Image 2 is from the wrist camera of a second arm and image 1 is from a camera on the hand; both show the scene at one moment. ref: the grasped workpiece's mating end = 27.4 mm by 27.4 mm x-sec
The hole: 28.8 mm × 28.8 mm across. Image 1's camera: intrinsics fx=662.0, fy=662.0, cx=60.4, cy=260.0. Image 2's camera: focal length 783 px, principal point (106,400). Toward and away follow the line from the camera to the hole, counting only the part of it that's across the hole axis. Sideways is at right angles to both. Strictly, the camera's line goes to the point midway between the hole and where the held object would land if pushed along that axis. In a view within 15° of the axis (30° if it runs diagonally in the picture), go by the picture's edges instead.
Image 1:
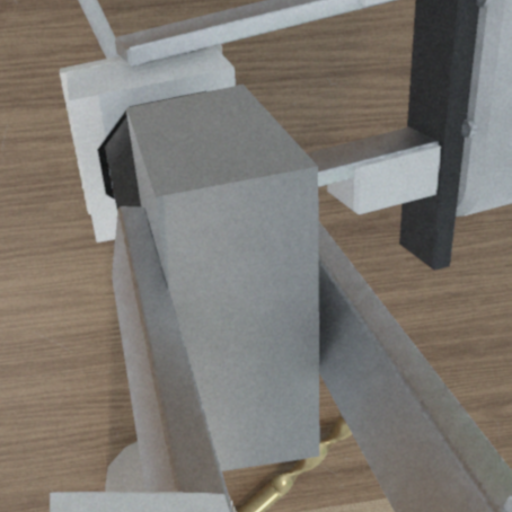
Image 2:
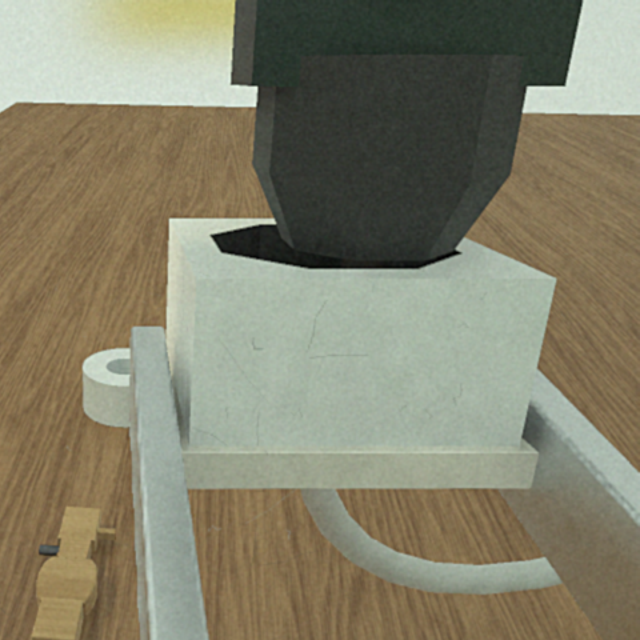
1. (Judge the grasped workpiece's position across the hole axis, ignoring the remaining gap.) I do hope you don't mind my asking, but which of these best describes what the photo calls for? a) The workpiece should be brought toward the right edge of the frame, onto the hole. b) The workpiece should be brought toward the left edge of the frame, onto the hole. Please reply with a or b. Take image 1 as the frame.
b

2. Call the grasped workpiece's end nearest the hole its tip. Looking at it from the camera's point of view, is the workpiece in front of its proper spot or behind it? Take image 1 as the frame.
front
